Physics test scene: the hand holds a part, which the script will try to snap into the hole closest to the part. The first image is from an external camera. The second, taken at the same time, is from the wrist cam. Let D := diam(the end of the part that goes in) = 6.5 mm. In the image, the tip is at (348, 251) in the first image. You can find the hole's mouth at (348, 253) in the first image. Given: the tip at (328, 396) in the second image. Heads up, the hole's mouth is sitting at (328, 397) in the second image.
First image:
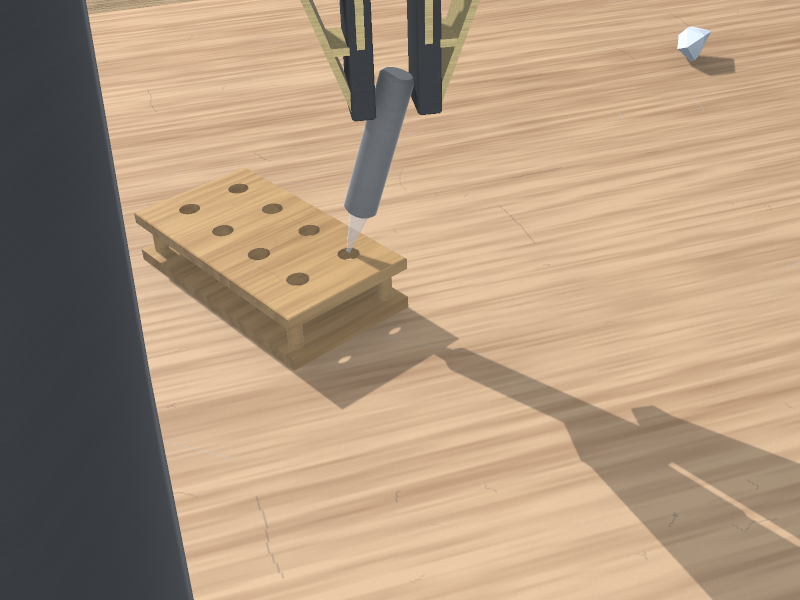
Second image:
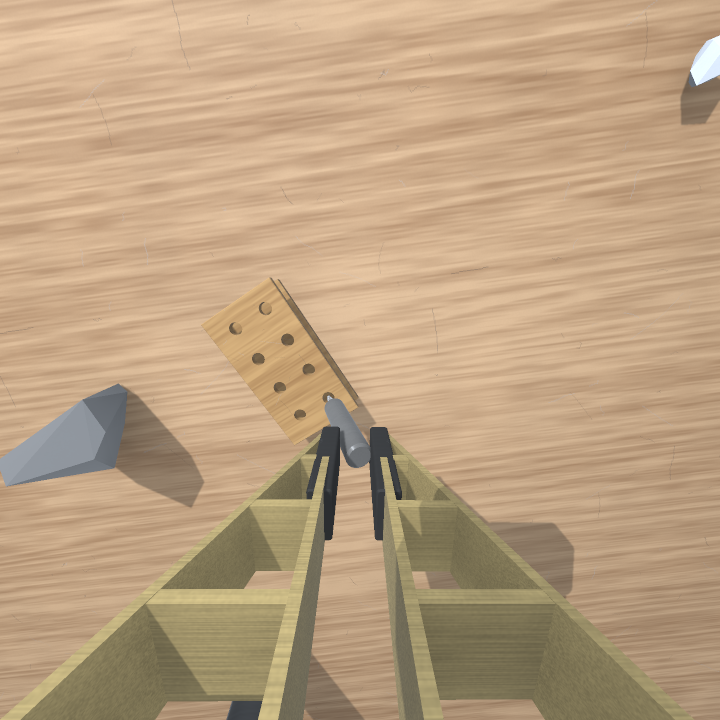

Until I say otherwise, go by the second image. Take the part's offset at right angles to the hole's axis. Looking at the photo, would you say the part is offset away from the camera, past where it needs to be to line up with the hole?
No

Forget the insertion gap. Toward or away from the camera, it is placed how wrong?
Too much toward the camera

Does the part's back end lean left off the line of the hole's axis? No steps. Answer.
no

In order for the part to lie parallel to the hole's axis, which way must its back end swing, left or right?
left
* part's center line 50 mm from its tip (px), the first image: (386, 115)
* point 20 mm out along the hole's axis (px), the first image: (344, 201)
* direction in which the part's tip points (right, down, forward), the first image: [-0.26, 0.81, 0.53]
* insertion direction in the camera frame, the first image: [0.03, 0.82, 0.58]
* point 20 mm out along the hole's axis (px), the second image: (324, 411)
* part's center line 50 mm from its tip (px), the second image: (350, 438)
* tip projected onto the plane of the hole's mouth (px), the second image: (328, 396)
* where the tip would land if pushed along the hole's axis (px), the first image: (348, 252)

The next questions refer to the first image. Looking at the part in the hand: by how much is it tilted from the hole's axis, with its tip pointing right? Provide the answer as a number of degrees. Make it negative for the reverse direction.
-17

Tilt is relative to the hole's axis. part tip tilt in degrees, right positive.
-17
